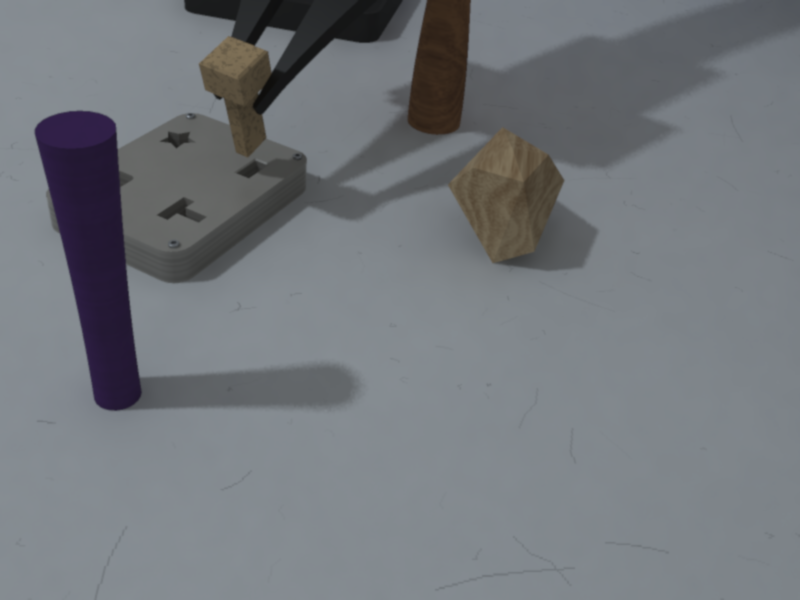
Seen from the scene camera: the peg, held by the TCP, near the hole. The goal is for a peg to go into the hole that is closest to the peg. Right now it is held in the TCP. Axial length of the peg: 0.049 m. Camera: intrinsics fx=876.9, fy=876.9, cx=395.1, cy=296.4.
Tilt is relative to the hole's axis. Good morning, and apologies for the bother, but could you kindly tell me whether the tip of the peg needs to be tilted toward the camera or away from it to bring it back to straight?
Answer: Toward
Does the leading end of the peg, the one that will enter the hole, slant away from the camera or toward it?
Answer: away
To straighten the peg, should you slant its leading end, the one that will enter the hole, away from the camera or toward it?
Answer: toward
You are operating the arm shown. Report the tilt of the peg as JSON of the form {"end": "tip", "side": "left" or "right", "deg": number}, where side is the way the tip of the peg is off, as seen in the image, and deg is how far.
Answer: {"end": "tip", "side": "right", "deg": 8}
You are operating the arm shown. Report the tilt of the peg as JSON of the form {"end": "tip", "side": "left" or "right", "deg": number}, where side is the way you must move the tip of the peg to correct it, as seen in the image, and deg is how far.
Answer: {"end": "tip", "side": "left", "deg": 8}
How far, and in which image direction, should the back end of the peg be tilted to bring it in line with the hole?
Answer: 8° to the right
